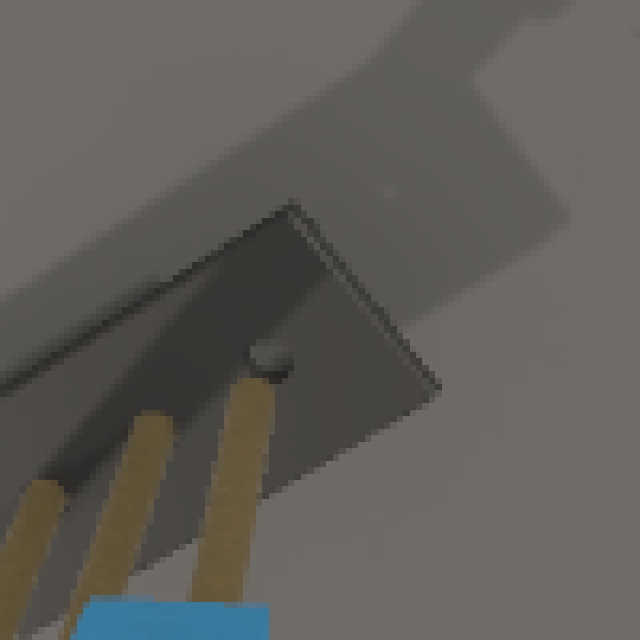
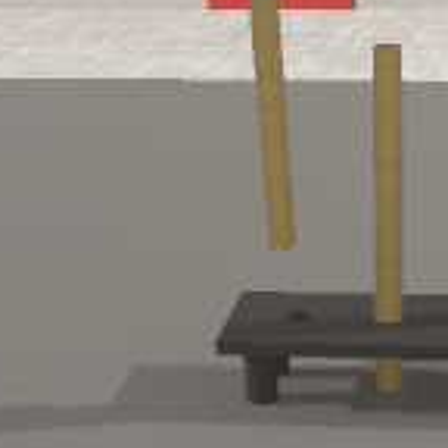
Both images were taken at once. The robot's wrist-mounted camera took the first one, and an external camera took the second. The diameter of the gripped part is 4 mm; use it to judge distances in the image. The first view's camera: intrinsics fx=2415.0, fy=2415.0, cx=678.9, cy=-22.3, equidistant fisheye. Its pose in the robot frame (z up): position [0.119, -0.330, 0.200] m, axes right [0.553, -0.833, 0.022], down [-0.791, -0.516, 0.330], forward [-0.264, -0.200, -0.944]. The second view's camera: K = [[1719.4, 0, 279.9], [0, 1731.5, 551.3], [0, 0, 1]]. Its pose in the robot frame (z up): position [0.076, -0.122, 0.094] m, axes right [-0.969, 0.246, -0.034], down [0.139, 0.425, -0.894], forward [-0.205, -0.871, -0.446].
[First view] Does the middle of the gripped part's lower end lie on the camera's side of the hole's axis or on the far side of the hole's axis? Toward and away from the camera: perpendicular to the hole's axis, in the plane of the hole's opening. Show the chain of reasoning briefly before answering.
The first view: tip at (253, 396), hole at (268, 362)
The second view: tip at (282, 245), hole at (299, 315)
Let g be the gap along the axis, d the offset away from the first view's camera, and s the offset to the right in the first view
s ≈ -0.5 mm
In the first view it looks 3.2 mm out along the axis: 0.49 g + 0.87 d = 3.2
In the second view it looks 10.0 mm out along the axis: 0.95 g + 0.16 d + 0.28 s = 10.0
Solving: g = 11.1 mm, d = -2.6 mm
Final answer: Camera's side
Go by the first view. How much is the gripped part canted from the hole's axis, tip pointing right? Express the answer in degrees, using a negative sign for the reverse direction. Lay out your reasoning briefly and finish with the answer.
Tip at (253, 396)
30 mm back along its center line: (217, 588)
If it were straight, that would be at (199, 592)
The difference has a component of 16.1 px right
At about 13.53 px/mm, that's 16.1 / 13.53 = 1.2 mm
Its tail end leans asin(1.2 / 30) = 2° that way, so its tip points left
Final answer: -2
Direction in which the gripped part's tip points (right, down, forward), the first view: [-0.07, -0.32, 0.95]
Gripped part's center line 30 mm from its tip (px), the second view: (265, 31)
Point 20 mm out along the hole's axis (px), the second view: (294, 181)
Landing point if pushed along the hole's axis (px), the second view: (284, 320)
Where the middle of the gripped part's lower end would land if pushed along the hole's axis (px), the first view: (270, 335)
